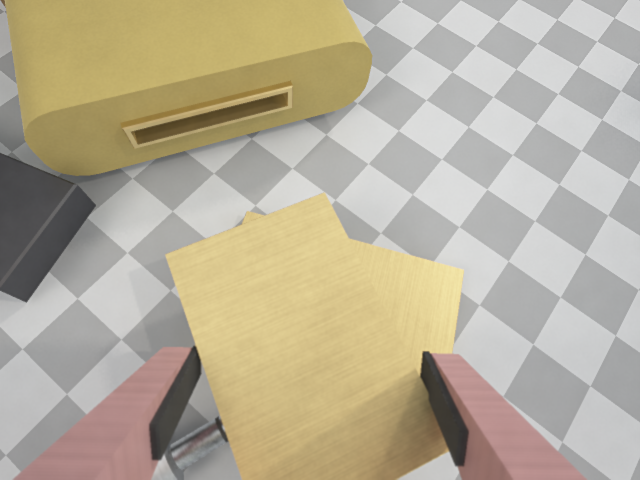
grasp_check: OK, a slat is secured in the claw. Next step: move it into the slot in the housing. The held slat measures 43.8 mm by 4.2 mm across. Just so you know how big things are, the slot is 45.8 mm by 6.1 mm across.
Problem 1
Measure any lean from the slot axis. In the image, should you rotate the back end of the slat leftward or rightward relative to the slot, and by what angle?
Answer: Leftward, 4°
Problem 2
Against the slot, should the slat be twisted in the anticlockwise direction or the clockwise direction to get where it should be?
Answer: clockwise
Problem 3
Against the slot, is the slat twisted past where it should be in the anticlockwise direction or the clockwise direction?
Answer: anticlockwise
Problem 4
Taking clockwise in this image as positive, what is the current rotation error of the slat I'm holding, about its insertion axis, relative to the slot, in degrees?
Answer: -2°
